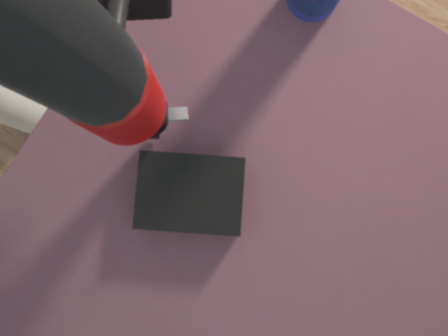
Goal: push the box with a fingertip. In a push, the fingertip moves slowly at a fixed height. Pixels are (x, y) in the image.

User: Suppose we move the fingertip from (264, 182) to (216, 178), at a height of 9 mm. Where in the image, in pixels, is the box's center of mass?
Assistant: (190, 193)

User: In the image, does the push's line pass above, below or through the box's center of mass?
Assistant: Above it

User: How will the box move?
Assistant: It slides, and turns counterclockwise by about 10° (seen from above).
